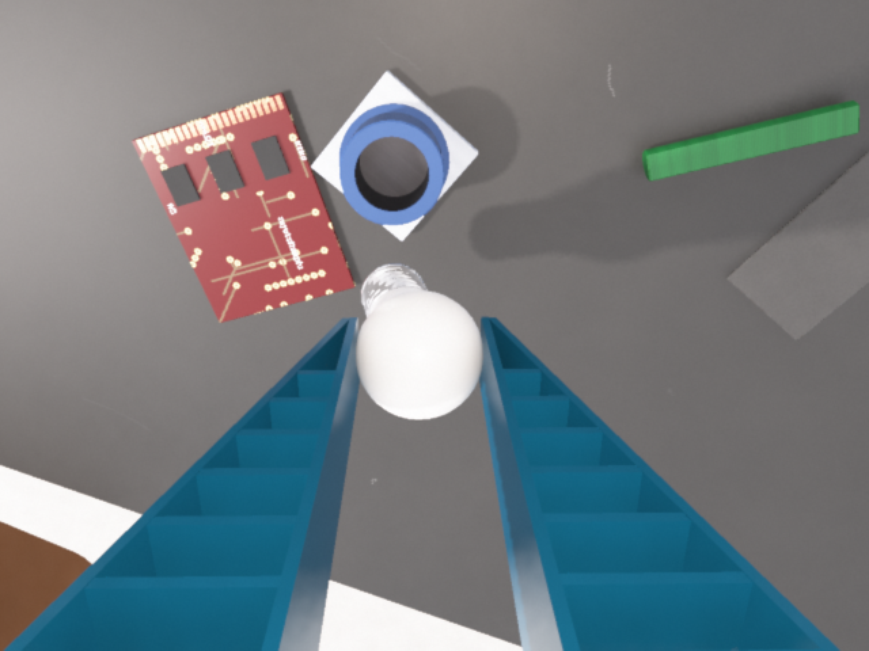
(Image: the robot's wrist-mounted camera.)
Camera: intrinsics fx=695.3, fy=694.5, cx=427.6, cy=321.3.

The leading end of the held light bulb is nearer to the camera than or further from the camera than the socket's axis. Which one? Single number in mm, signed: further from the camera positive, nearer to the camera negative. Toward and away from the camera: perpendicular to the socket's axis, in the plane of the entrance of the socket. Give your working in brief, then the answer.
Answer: Leading end at (392, 292), socket at (391, 174)
Gap along the axis ≈ 4.3 mm
Pushed straight in, it lands at (393, 286)
Its miss has a component of 110.6 px further from the camera
Scale that way ≈ 3.78 px/mm
Offset = 110.6 / 3.78 = 29.3 mm
Answer: 29.3

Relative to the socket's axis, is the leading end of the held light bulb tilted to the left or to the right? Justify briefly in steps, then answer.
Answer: Leading end at (392, 292)
30 mm back along its center line: (415, 344)
If it were straight, that would be at (388, 340)
The difference has a component of 27.5 px to the right
At about 4.55 px/mm, that's 27.5 / 4.55 = 6.0 mm
Its back end leans asin(6.0 / 30) = 12° that way, so its leading end points to the left
Answer: Left
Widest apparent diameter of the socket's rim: 76 px
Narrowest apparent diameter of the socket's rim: 74 px
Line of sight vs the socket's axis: 11°
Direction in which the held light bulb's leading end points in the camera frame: [-0.21, -0.42, 0.88]
